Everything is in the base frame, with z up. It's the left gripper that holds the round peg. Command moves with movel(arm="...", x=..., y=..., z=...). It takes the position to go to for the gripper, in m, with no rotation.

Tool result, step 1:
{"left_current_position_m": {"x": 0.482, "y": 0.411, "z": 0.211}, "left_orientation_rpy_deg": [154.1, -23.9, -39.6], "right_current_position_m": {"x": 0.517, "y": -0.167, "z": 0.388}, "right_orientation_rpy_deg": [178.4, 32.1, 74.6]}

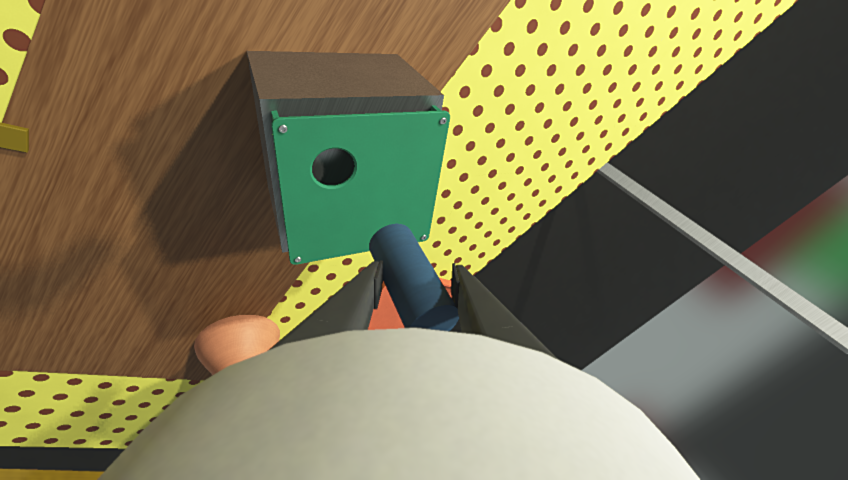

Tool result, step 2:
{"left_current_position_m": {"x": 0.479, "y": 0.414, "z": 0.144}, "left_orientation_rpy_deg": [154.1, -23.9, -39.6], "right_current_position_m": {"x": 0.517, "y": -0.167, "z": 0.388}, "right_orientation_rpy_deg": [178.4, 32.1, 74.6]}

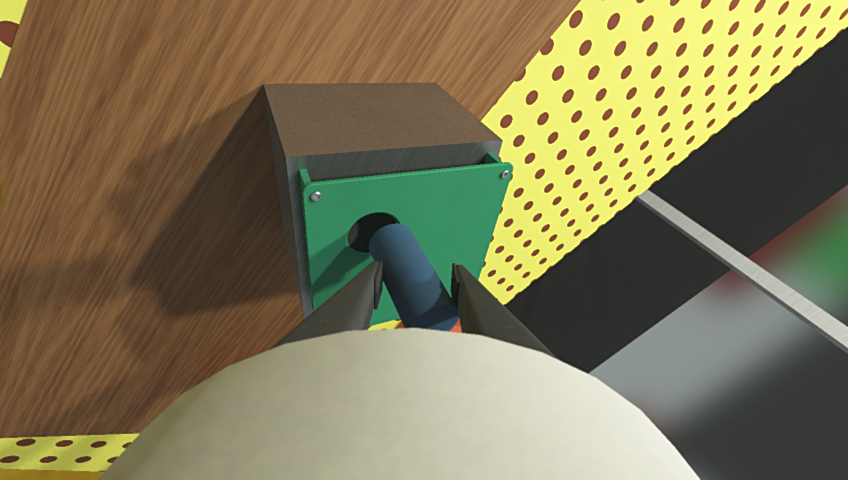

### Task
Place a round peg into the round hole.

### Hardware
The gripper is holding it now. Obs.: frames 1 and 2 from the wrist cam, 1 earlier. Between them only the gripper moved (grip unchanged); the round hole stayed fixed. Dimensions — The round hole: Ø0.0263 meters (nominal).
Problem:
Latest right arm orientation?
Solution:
[178.4, 32.1, 74.6]
